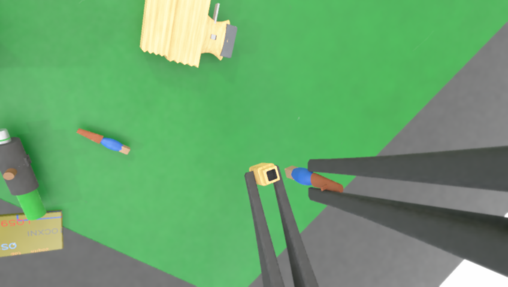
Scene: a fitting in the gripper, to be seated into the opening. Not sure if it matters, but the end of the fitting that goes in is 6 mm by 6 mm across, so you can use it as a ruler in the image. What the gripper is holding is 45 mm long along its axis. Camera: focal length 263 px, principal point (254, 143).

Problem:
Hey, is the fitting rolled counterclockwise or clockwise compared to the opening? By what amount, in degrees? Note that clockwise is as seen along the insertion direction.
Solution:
Can't tell exactly from this view: probably between 19.0° clockwise and 11.0° counterclockwise. I'd look again from closer, or from another side.
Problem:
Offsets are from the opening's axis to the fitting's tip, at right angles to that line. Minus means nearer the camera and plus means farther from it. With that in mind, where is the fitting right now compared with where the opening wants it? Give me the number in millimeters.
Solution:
+1.7 mm
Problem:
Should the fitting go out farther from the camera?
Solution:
No
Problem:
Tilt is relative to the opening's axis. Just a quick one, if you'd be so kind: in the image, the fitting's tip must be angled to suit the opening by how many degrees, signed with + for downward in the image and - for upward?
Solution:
+7.1°
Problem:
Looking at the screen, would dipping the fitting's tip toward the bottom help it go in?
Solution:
Yes
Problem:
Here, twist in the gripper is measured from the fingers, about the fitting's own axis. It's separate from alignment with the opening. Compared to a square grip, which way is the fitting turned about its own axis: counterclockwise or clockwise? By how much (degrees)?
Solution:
Can't tell exactly from this view: somewhere between 0.0° and 31.0° counterclockwise. A closer look or another angle would help.
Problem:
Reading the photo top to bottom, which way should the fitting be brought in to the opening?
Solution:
Toward the bottom
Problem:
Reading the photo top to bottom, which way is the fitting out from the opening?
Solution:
Toward the top
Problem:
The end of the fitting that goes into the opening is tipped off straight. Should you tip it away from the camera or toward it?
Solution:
away
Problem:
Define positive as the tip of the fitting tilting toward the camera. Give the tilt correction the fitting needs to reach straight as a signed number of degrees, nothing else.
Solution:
-3.8
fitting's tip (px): (289, 171)
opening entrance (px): (271, 175)
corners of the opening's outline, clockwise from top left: (266, 171), (274, 168), (277, 178), (268, 181)
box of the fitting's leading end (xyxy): [284, 165, 294, 177]
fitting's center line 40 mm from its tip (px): (333, 186)
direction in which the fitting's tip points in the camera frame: [-0.42, -0.08, 0.90]
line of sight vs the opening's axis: 26.3°
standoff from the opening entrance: 2.02 cm
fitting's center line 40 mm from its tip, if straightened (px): (330, 175)
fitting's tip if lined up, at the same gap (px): (286, 177)
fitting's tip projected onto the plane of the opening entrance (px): (274, 169)
